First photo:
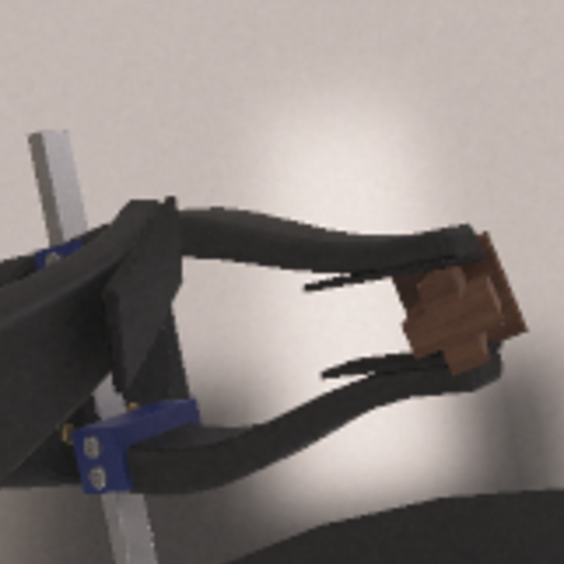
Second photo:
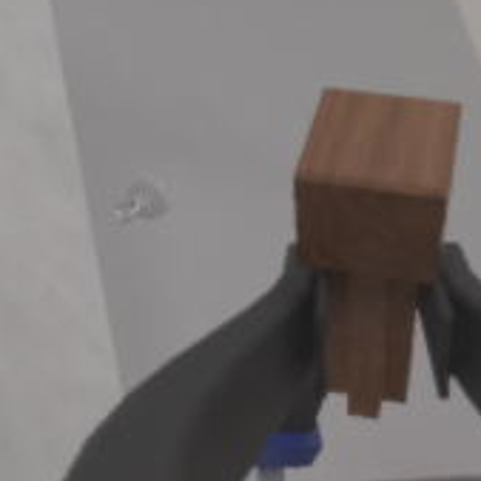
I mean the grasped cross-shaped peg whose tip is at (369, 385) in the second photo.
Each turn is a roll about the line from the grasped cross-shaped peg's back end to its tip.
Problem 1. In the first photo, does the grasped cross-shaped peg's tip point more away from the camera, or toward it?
Toward
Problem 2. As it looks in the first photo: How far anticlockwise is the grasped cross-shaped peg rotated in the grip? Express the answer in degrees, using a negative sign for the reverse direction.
11
